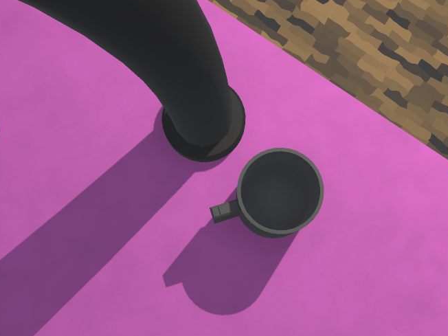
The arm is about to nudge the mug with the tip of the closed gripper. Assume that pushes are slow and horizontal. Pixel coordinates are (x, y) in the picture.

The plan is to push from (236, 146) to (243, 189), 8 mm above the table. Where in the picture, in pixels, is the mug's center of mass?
(270, 198)

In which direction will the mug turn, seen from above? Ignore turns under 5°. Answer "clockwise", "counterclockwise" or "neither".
counterclockwise
